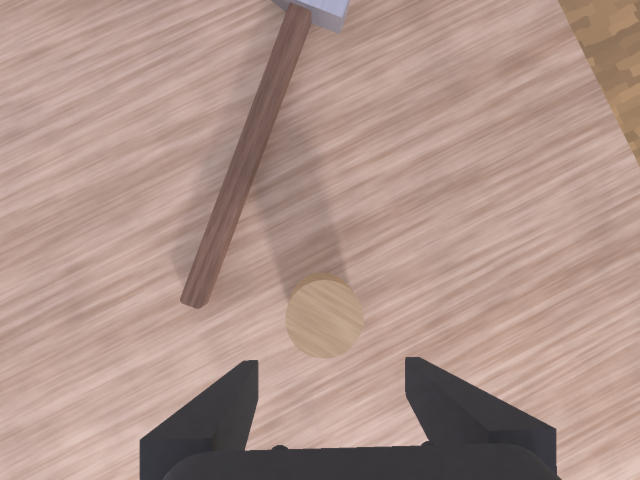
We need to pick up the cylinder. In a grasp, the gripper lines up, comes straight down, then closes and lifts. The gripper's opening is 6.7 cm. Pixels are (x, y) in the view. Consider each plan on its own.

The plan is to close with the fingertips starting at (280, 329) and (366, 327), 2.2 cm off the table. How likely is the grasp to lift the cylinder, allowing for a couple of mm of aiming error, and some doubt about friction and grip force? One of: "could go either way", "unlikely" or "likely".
likely

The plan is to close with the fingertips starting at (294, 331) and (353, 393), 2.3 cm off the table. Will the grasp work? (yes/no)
no

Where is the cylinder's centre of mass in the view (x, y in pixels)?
(323, 310)

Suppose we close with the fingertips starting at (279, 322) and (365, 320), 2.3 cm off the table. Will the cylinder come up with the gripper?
Yes.

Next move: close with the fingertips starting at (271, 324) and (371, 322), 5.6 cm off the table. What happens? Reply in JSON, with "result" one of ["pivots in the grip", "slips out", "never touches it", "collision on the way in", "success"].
{"result": "never touches it"}

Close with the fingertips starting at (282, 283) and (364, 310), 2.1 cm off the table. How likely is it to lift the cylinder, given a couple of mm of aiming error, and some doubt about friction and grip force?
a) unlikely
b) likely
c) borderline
b
